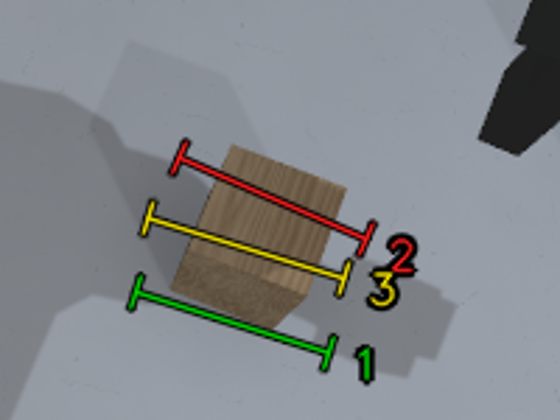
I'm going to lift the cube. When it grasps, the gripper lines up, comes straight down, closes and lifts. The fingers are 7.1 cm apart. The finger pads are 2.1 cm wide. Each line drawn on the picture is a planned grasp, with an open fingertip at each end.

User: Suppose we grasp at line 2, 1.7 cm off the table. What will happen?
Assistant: It's held firmly, and lifts cleanly.
